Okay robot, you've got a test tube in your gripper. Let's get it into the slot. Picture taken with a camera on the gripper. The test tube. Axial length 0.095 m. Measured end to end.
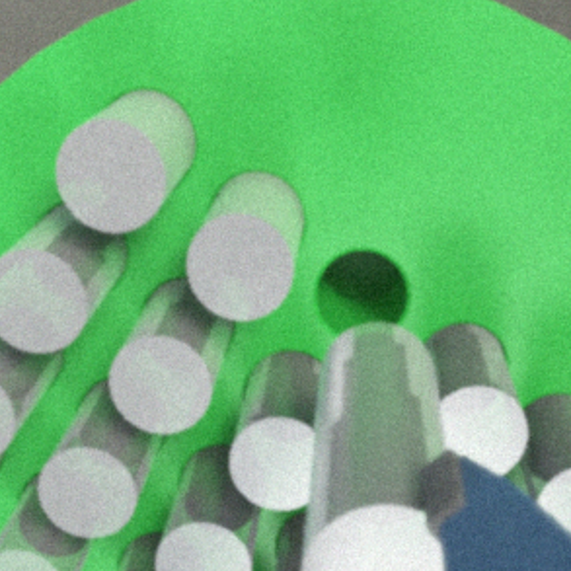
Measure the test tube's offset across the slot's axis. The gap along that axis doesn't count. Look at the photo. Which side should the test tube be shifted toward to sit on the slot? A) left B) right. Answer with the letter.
A
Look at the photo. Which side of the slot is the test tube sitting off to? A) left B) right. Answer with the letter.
B
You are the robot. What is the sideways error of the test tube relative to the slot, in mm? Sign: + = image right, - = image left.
+3.1 mm
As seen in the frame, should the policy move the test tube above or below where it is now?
Below
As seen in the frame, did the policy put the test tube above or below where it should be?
Above
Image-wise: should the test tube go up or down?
Down
